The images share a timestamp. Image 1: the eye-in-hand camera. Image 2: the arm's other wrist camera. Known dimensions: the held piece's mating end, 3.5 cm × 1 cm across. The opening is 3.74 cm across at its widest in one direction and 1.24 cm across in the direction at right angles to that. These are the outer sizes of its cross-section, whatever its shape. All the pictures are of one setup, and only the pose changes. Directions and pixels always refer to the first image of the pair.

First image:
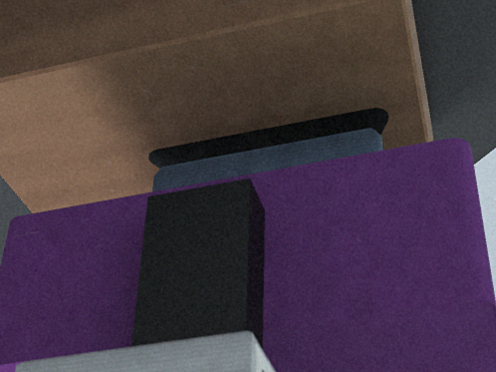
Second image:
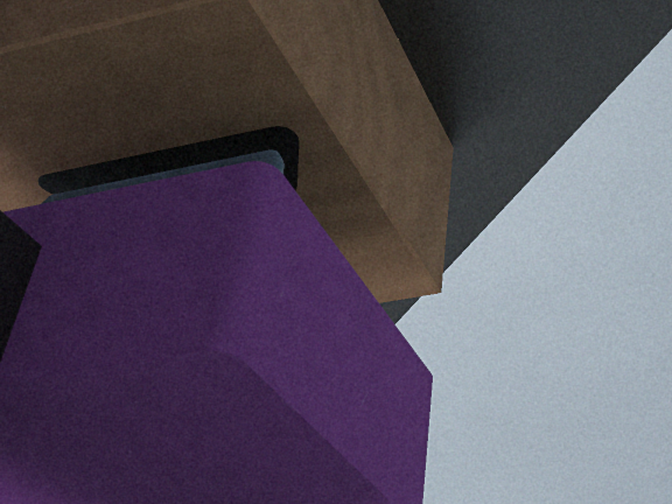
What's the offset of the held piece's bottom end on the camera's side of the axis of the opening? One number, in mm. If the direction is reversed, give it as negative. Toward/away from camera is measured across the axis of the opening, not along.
0.0

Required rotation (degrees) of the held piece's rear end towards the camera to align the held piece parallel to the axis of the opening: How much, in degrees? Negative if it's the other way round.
0.1

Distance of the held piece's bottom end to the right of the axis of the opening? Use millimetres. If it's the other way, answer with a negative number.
-0.1

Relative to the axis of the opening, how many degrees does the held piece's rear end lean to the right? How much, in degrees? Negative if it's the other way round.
0.1

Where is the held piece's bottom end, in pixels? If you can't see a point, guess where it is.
(272, 168)

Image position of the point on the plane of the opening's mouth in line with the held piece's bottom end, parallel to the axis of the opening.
(272, 156)

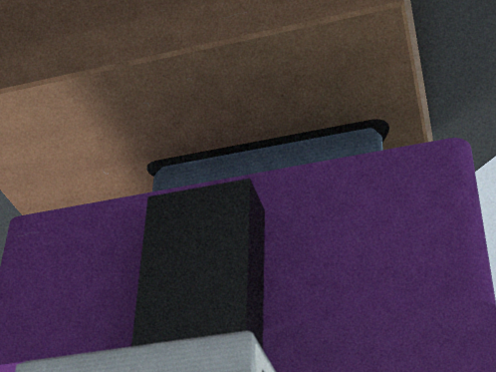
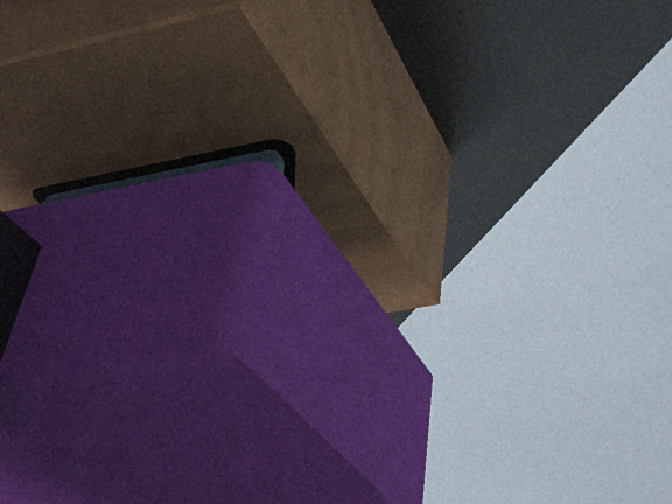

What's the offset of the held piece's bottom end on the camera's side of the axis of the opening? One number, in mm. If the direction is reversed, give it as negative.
0.0

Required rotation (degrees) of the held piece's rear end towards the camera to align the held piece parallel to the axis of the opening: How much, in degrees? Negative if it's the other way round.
0.0

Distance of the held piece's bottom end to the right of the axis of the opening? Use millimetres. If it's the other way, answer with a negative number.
0.0

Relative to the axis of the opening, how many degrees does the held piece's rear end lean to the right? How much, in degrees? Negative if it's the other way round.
0.0

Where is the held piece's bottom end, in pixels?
(272, 168)

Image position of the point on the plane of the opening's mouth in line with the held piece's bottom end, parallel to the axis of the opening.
(272, 167)

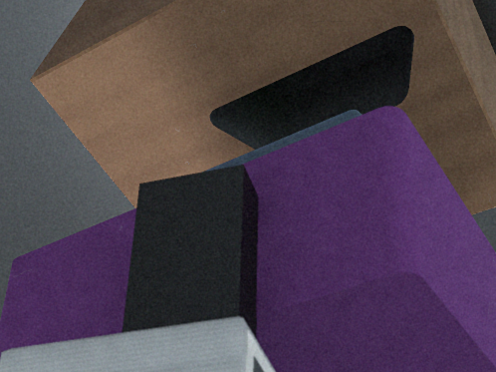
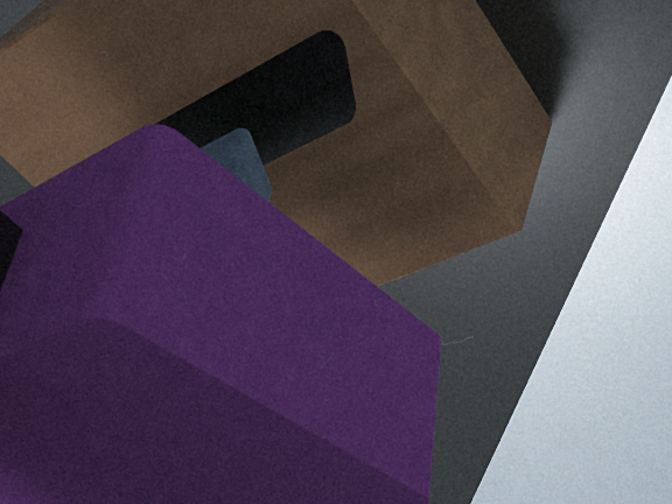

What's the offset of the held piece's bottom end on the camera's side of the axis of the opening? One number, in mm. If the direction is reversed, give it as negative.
-2.9

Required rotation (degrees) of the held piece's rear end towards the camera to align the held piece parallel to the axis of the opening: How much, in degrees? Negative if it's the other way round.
11.4

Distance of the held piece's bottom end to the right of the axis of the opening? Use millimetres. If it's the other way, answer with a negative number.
-4.7

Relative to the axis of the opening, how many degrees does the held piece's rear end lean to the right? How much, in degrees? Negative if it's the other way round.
10.5

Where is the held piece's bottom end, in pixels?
(271, 168)

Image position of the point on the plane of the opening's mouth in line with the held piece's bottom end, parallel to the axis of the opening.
(287, 109)

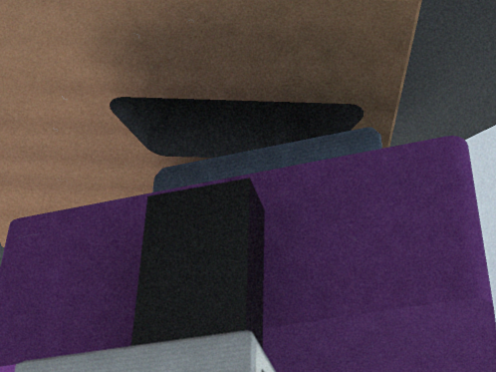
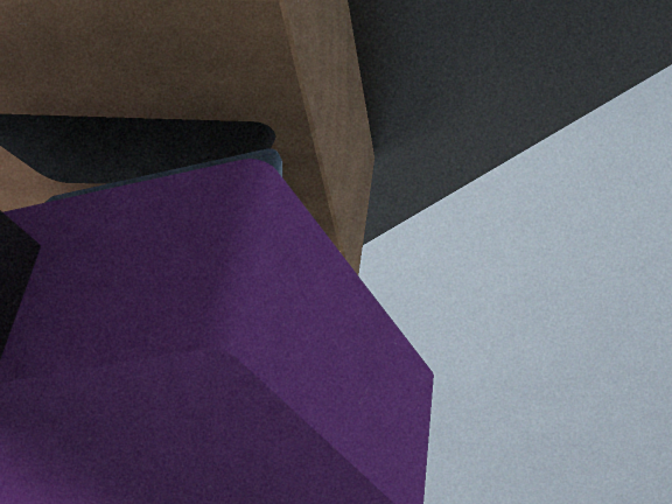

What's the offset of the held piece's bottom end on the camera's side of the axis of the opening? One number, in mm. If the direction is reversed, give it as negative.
-3.5

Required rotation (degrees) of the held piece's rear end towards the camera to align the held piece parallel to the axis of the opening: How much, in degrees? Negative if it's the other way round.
0.0

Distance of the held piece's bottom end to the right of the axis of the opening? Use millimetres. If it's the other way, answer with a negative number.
5.4

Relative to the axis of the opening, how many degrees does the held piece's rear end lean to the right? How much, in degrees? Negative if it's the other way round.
0.0

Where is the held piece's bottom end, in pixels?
(271, 168)

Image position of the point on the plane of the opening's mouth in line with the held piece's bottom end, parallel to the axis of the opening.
(272, 147)

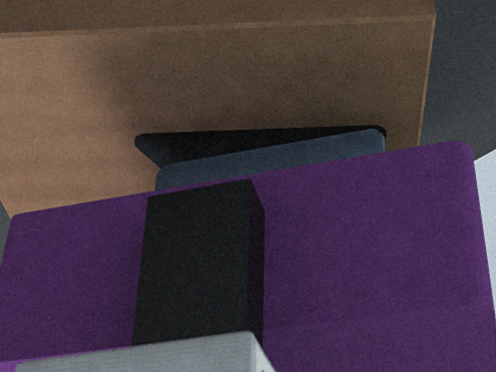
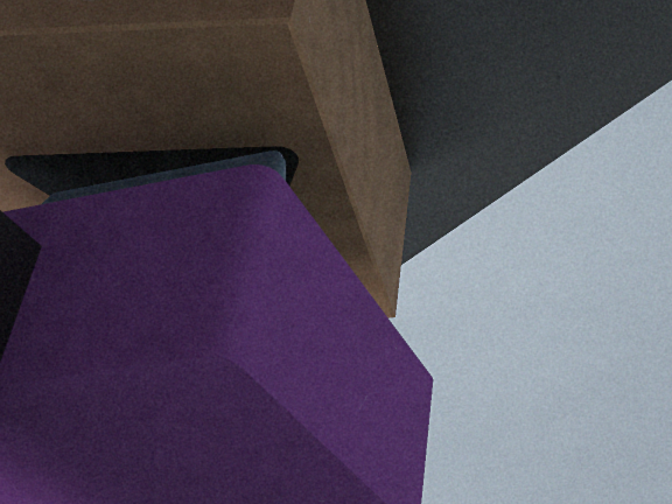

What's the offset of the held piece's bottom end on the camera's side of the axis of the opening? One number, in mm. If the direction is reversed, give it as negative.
-1.3

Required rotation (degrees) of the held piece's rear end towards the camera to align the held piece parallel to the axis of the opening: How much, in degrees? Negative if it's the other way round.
0.3

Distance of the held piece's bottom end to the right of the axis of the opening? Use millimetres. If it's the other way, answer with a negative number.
1.9

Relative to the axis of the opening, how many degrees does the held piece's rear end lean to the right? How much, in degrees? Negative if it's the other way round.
-0.8

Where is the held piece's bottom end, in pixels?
(274, 168)

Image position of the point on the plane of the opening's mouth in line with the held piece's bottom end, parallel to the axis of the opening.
(274, 164)
